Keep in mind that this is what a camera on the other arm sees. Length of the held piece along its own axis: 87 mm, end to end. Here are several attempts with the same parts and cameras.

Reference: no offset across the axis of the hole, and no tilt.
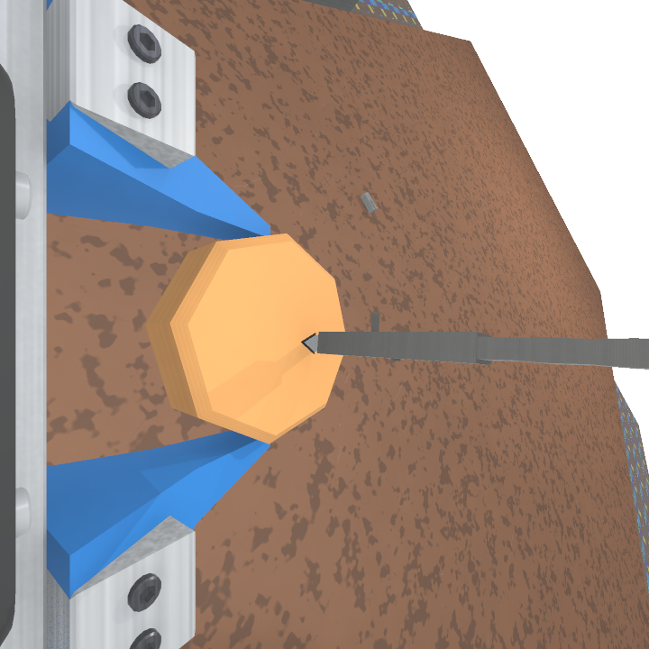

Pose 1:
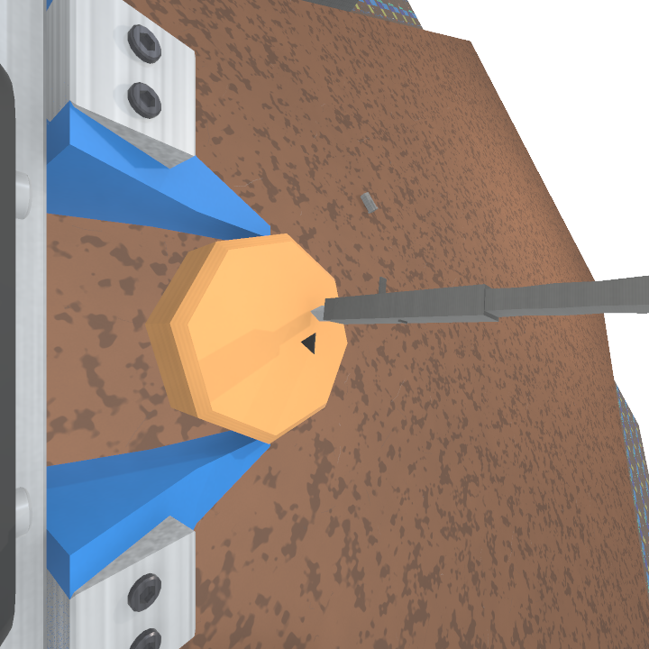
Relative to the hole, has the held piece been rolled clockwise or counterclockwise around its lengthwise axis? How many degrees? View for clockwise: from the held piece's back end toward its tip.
Clockwise, 1 degree

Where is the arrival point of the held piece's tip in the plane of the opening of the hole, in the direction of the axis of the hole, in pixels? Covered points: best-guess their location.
(313, 312)

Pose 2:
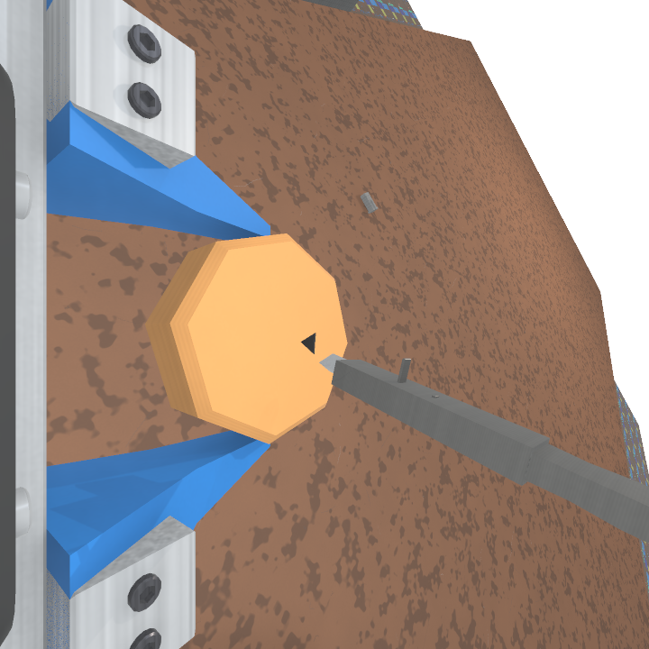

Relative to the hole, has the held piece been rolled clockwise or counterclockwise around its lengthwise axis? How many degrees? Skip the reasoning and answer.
Counterclockwise, 4 degrees

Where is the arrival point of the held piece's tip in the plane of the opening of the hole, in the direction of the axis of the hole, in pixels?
(295, 359)

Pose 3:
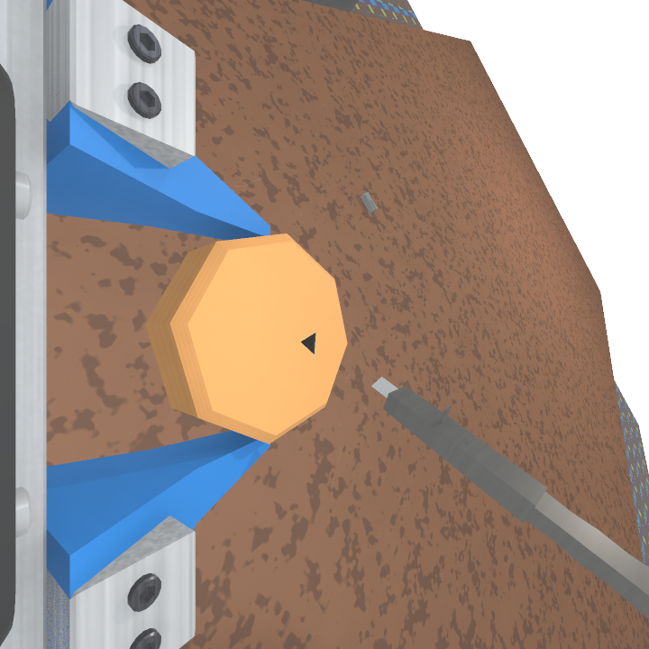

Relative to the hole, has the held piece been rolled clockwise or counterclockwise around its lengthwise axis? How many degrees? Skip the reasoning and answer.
Counterclockwise, 15 degrees

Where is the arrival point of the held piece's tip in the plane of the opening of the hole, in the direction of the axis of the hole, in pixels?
(353, 380)

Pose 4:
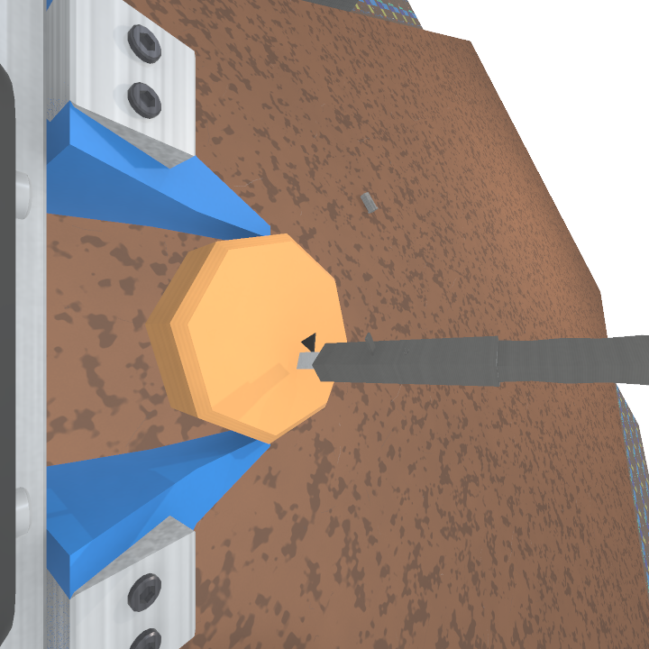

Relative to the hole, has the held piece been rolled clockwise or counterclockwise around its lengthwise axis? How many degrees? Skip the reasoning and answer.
Counterclockwise, 44 degrees

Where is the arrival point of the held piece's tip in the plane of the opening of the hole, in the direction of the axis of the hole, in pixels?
(294, 361)

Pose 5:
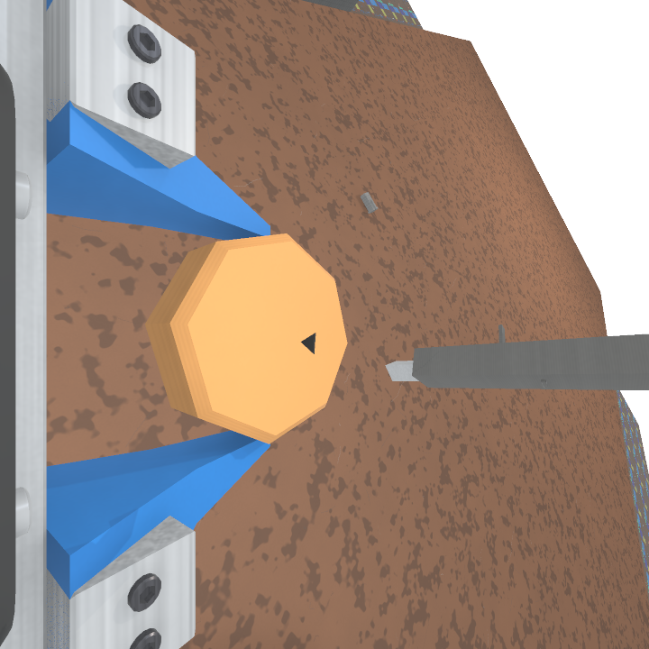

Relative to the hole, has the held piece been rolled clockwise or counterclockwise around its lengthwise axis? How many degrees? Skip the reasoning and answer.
Clockwise, 18 degrees

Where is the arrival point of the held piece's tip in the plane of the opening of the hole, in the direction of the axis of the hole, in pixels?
(301, 361)

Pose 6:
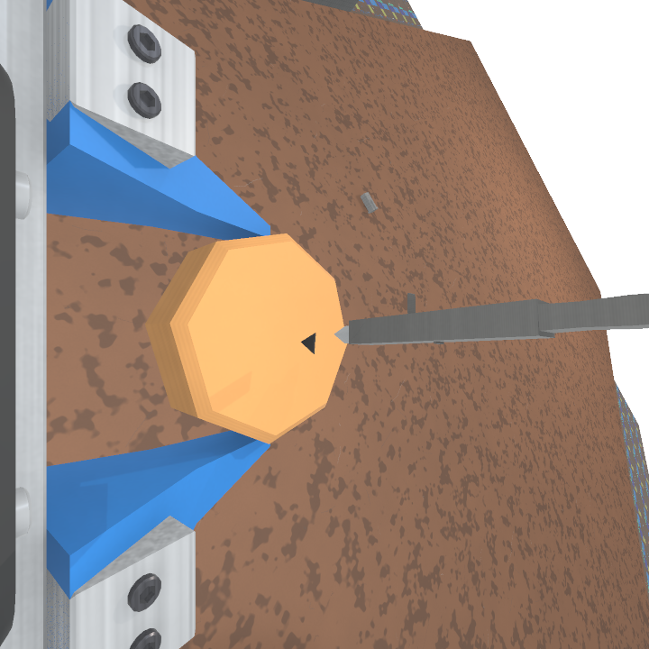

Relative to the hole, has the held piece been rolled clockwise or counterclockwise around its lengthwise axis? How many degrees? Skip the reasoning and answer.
Counterclockwise, 3 degrees

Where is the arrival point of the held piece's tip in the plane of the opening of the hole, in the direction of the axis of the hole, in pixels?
(312, 334)

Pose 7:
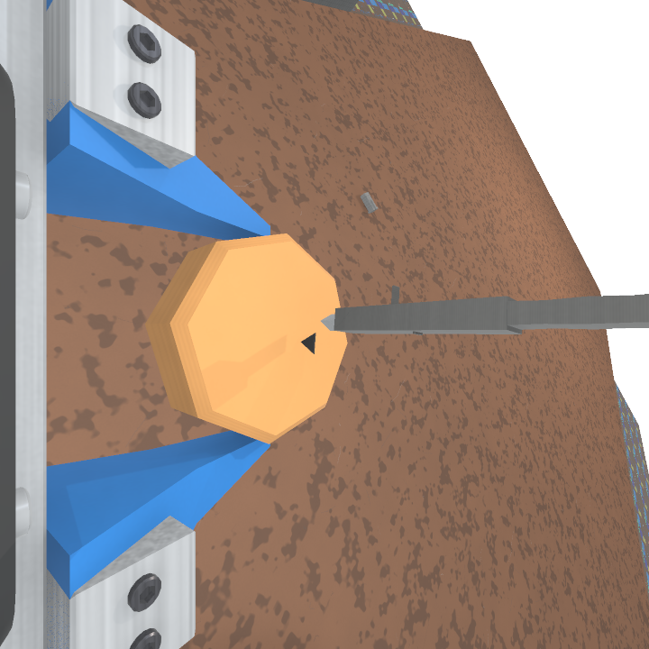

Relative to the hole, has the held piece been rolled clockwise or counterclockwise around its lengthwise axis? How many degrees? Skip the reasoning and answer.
0 degrees

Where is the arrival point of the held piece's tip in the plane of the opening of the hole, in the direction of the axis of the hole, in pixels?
(312, 322)
